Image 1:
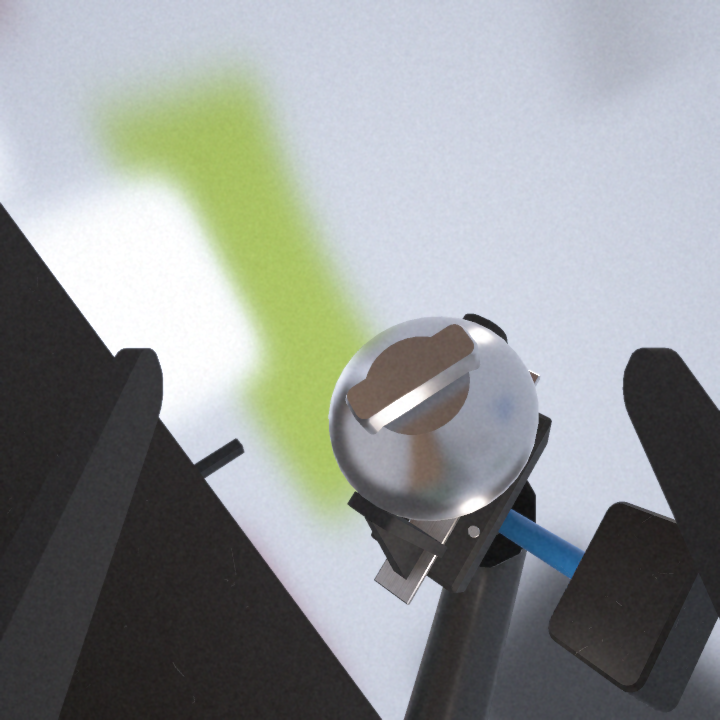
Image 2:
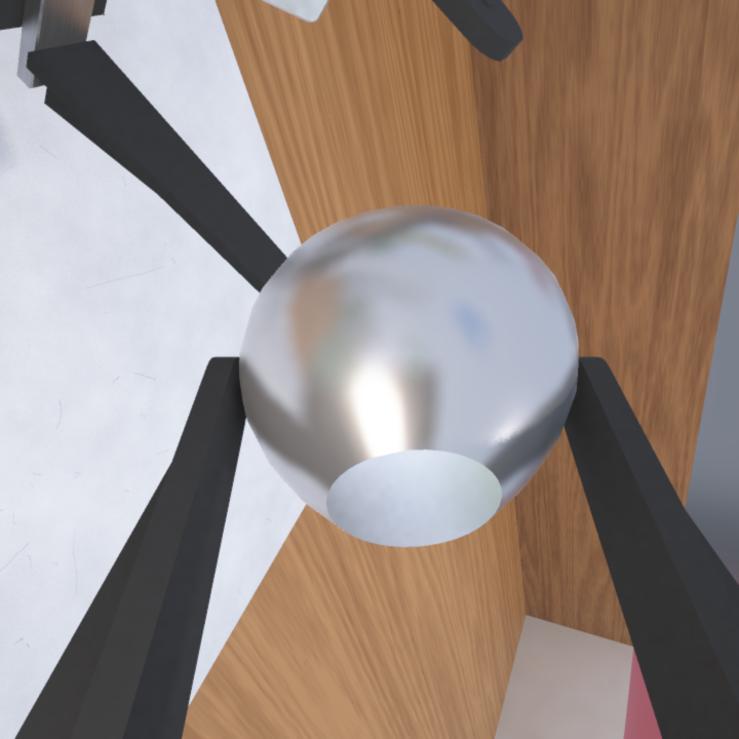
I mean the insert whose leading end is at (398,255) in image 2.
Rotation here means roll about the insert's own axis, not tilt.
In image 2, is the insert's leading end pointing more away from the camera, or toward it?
away
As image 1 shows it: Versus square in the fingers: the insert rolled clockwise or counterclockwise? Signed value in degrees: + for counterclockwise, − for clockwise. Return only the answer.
-27
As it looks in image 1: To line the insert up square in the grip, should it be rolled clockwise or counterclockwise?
counterclockwise
